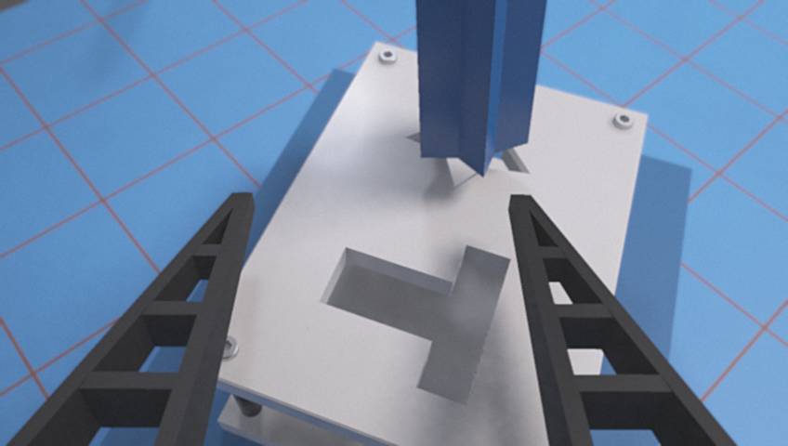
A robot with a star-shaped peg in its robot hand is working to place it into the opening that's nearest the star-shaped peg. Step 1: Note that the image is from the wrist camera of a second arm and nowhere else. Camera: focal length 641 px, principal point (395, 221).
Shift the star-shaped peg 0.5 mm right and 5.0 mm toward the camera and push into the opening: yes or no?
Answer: No. That move goes the wrong way. Swing the star-shaped peg's top 6° right and 6° toward the camera, pivoting on its bottom. Twist it 28° clockwise, as seen from its top. Shift the star-shaped peg 0.5 mm right and 5.0 mm away from the camera. Then slide it straight in.

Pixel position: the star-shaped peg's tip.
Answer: (470, 139)

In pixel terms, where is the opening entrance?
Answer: (472, 140)

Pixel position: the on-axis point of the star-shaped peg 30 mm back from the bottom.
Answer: (476, 17)

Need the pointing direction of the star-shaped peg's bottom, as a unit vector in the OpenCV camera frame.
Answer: [0.05, 0.66, 0.75]

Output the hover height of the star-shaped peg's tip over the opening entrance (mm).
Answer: 5.8 mm

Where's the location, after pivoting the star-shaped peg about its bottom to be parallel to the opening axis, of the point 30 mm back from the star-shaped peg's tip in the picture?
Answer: (492, 28)

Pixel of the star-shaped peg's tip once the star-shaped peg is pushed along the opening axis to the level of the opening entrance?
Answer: (467, 156)

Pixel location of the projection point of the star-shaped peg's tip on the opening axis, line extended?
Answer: (476, 123)

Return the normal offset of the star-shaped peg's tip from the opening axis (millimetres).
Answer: 5.1 mm
